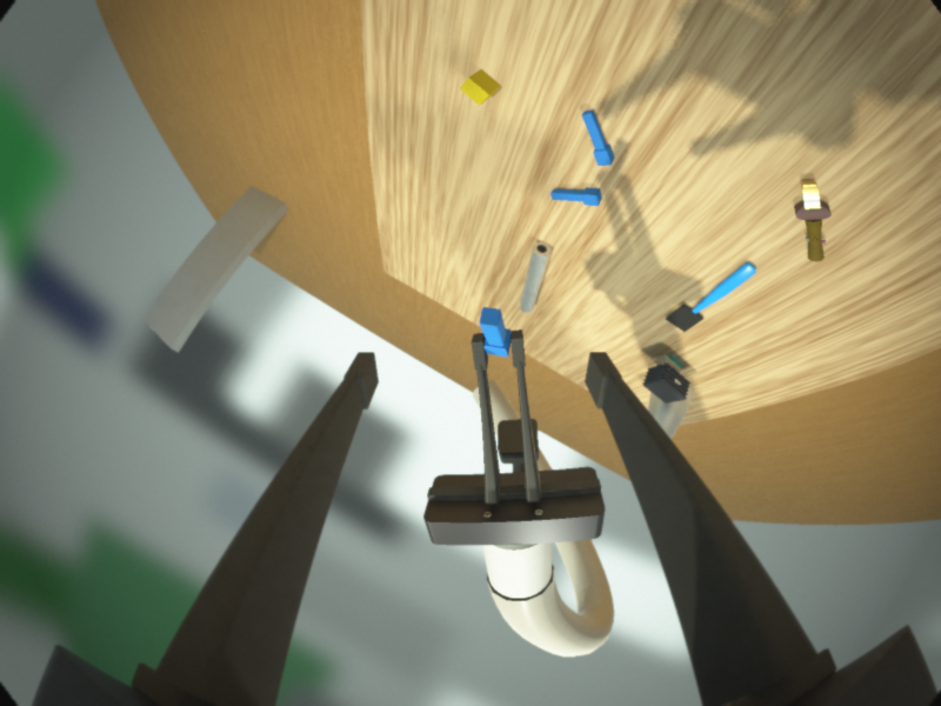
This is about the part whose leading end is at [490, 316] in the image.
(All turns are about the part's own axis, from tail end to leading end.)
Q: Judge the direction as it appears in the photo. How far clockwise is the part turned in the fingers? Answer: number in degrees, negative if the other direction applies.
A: +14

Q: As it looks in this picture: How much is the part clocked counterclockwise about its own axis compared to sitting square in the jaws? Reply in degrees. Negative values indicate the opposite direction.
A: -14

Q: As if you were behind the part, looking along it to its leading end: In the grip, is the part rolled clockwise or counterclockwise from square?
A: counterclockwise

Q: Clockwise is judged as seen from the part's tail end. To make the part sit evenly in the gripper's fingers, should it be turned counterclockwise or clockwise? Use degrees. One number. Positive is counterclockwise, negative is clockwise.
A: -14
